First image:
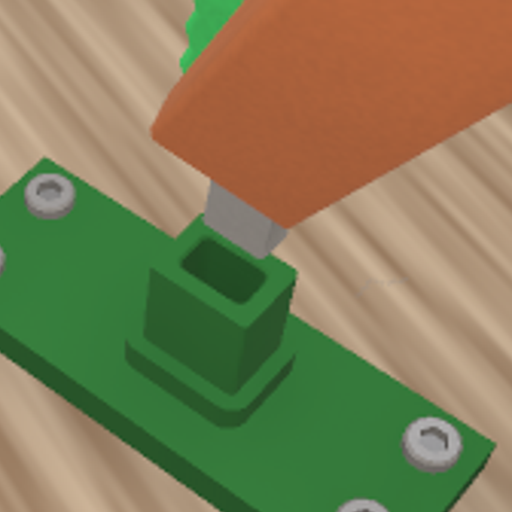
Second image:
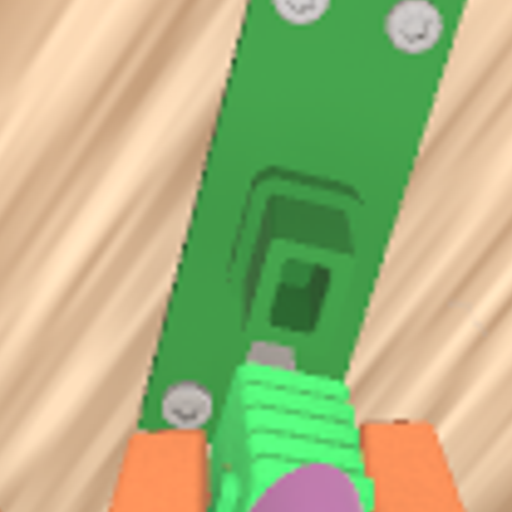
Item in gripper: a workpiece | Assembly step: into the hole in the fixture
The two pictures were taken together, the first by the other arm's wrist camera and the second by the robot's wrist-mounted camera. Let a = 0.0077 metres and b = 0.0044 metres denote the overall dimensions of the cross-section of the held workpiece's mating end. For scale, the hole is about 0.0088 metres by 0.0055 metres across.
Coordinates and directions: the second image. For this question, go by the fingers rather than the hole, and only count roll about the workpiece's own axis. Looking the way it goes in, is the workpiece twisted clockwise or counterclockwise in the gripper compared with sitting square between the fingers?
It's twisted clockwise in the gripper.
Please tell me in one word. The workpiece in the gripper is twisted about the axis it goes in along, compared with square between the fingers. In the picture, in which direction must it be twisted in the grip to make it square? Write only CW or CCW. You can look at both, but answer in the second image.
CCW
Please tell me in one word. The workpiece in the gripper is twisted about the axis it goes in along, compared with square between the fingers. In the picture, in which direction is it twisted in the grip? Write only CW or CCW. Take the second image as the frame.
CW
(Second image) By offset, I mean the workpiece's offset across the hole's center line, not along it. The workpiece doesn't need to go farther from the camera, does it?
No, it doesn't.
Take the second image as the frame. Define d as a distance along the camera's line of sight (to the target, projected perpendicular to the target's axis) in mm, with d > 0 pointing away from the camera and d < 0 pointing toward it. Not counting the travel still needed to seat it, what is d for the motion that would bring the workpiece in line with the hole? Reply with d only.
-2
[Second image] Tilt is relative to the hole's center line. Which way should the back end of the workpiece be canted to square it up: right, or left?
It should be canted left.
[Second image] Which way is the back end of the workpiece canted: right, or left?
It's canted right.
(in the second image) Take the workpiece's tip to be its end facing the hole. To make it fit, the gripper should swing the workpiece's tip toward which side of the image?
Right
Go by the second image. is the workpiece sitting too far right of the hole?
no
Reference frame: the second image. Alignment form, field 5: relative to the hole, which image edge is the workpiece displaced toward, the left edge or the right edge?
Left edge
